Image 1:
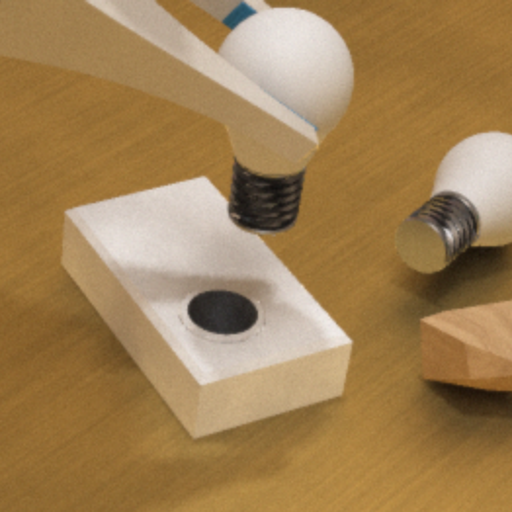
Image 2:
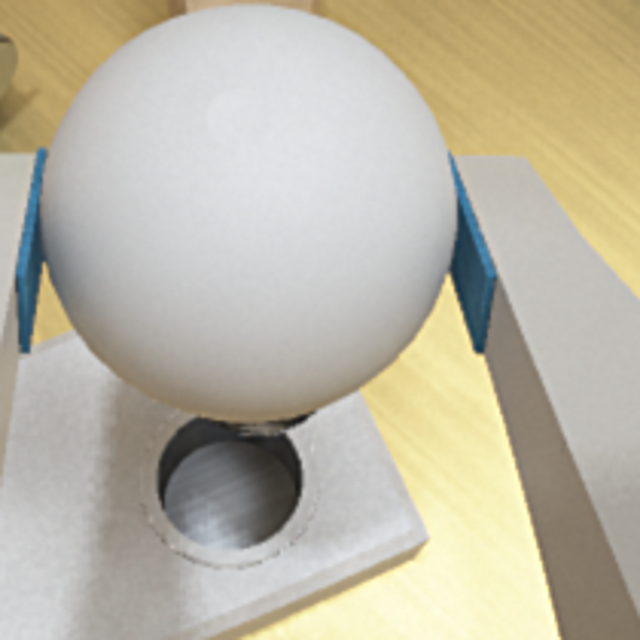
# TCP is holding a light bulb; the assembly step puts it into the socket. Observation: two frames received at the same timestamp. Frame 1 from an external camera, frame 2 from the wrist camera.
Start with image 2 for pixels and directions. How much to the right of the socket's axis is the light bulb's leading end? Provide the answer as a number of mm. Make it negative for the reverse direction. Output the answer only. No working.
3.5
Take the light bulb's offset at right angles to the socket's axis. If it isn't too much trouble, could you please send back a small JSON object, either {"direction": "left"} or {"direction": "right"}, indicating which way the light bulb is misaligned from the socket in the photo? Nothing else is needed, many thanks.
{"direction": "right"}
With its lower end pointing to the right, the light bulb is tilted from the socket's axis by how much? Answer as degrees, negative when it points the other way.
1.8
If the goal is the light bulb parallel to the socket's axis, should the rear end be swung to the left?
no
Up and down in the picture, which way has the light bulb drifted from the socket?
Up
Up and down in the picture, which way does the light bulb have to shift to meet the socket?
Down
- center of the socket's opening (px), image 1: (222, 312)
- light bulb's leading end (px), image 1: (262, 216)
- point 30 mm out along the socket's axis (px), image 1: (236, 213)
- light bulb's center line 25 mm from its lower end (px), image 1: (275, 124)
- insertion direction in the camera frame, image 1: [-0.04, 0.72, 0.69]
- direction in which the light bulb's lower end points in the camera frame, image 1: [-0.05, 0.74, 0.67]
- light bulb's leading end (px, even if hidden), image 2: (259, 357)
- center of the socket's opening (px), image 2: (229, 478)
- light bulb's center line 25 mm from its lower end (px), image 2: (252, 267)
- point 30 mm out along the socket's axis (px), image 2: (226, 416)
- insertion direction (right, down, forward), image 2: [0.10, 0.45, 0.89]
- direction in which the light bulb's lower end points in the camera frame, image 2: [0.13, 0.46, 0.88]
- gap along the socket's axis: 31.4 mm
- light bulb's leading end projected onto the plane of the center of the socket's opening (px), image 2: (256, 433)
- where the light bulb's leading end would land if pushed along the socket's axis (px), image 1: (246, 320)
